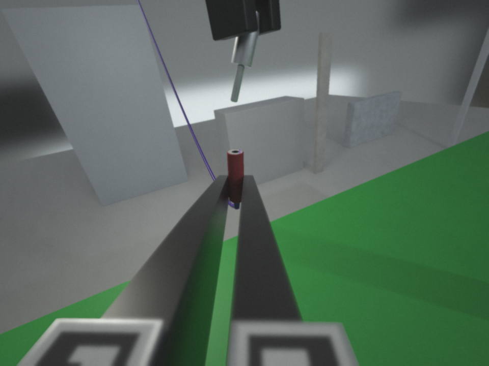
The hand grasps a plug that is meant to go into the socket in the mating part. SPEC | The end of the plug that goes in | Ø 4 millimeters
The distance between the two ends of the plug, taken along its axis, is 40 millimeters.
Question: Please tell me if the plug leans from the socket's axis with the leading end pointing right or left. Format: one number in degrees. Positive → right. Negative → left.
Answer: -14
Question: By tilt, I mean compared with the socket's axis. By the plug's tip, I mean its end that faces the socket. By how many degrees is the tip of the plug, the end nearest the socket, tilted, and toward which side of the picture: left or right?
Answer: 14° to the left
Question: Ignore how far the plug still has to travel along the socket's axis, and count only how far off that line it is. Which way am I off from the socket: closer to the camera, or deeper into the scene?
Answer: Deeper into the scene.
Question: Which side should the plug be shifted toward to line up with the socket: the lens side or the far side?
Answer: the lens side
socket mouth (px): (235, 151)
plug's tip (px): (233, 101)
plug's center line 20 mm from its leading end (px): (242, 60)
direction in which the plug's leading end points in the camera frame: [-0.23, 0.88, 0.41]
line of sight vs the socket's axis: 71 deg
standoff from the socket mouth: 0.0273 m
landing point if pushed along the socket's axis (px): (235, 150)
